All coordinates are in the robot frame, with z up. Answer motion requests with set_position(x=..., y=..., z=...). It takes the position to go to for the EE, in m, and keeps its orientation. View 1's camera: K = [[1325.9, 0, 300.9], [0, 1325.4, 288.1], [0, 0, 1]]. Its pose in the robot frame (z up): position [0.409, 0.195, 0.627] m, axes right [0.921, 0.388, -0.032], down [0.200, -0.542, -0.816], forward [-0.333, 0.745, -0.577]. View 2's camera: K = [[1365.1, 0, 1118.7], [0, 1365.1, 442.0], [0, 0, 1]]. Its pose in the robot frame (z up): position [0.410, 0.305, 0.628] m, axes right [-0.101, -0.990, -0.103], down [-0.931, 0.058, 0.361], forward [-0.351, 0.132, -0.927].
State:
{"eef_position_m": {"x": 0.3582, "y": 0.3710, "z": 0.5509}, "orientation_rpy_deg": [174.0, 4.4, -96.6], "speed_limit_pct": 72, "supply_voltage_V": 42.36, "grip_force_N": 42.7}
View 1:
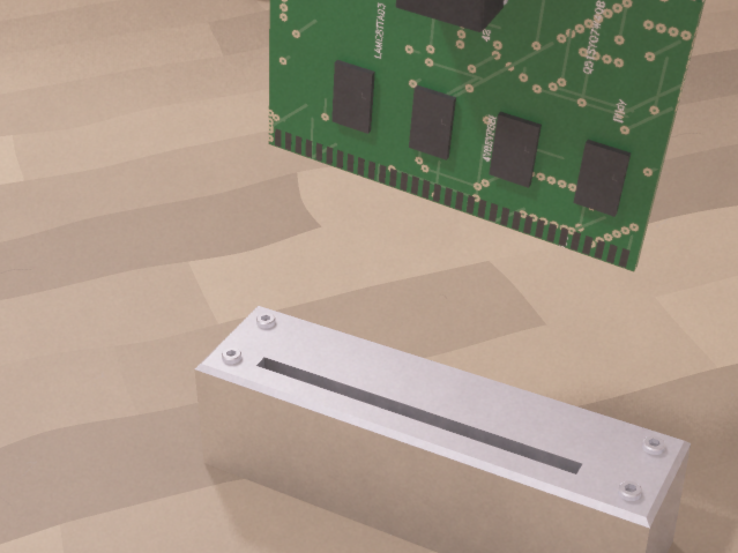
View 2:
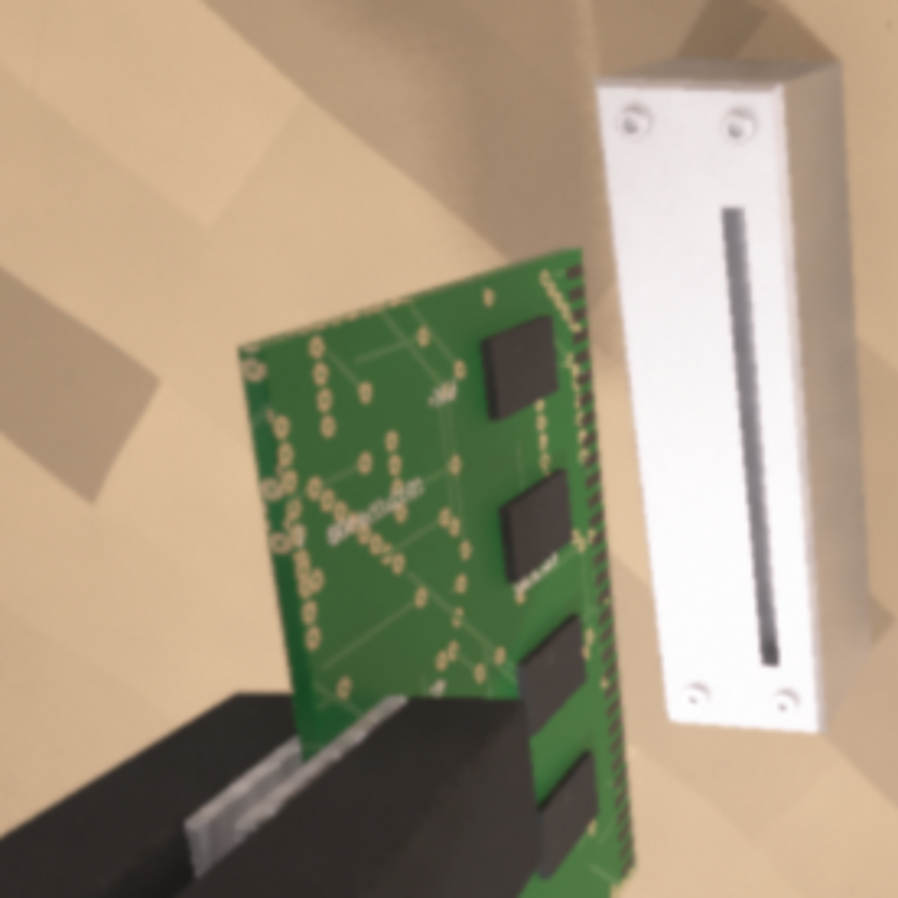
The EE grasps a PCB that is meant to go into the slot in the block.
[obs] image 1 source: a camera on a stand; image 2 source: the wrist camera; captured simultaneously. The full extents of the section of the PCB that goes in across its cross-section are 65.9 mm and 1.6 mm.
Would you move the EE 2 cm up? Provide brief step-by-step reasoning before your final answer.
Now at {"x": 0.3582, "y": 0.3710, "z": 0.5509}
Move by {"x": 0.0000, "y": 0.0000, "z": 0.0200}
x: 0.3582 + 0.0000 = 0.3582
y: 0.3710 + 0.0000 = 0.3710
z: 0.5509 + 0.0200 = 0.5709
So: set_position(x=0.3582, y=0.3710, z=0.5709)

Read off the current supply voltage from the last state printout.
42.36 V

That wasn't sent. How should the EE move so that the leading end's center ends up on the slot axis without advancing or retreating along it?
set_position(x=0.3519, y=0.3754, z=0.5509)
